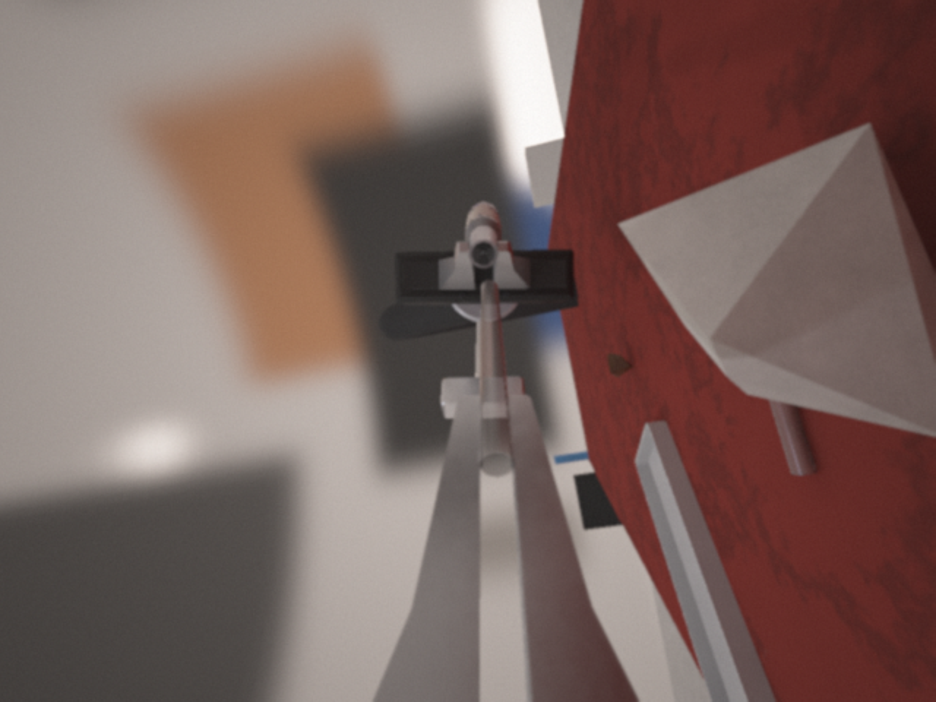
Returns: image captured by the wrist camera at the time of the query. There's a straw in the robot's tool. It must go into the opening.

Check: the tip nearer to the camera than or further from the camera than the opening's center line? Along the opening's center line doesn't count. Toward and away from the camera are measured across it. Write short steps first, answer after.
Tip at (489, 287), opening at (483, 253)
Gap along the axis ≈ 14.6 mm
Pushed straight in, it lands at (489, 277)
Its miss has a component of 24.2 px further from the camera
Scale that way ≈ 2.0 px/mm
Offset = 24.2 / 2.0 = 12.1 mm
So: further
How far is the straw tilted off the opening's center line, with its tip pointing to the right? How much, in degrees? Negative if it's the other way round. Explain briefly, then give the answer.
Tip at (489, 287)
50 mm back along its center line: (491, 338)
If it were straight, that would be at (491, 336)
The difference has a component of 0.0 px to the right
At about 2.83 px/mm, that's 0.0 / 2.83 = 0.0 mm
Its back end leans asin(0.0 / 50) = 0° that way
So: 0
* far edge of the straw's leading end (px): (489, 295)
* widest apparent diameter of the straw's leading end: 17 px
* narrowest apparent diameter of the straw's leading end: 16 px
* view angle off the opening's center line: 15°
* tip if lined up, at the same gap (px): (483, 262)
